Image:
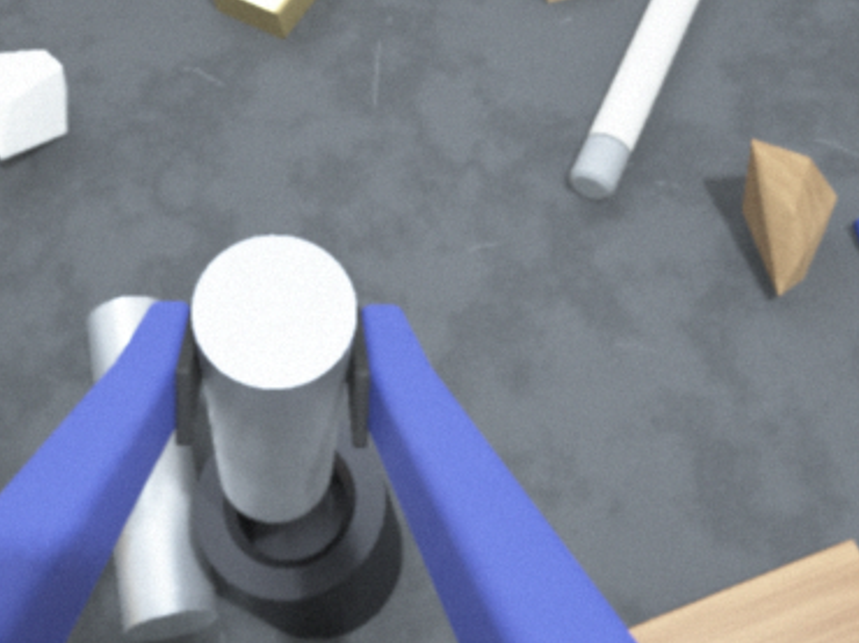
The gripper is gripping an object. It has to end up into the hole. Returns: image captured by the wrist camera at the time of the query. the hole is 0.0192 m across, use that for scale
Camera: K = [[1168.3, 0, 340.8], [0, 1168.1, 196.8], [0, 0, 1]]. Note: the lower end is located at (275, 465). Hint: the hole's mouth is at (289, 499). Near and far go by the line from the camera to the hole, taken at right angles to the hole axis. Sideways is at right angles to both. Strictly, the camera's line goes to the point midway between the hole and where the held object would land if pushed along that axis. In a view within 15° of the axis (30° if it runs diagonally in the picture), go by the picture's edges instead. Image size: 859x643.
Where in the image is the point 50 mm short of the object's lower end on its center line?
(274, 357)

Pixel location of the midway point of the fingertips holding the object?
(275, 338)

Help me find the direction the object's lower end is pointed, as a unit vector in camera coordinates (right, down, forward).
[-0.05, 0.46, 0.89]

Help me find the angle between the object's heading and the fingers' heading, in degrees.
44.0 degrees

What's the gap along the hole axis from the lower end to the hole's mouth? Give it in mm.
17 mm

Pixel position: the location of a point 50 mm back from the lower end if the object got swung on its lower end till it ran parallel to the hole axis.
(201, 335)

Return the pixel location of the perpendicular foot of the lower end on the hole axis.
(270, 467)

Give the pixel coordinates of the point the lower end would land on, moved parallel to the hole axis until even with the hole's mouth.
(293, 497)

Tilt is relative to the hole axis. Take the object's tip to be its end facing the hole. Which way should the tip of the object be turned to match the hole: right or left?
Right

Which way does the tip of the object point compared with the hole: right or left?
Left

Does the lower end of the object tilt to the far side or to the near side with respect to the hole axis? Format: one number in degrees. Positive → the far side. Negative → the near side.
+8.2

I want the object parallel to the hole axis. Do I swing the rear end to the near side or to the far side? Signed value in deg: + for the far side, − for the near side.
+8.2

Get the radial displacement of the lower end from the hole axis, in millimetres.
1 mm
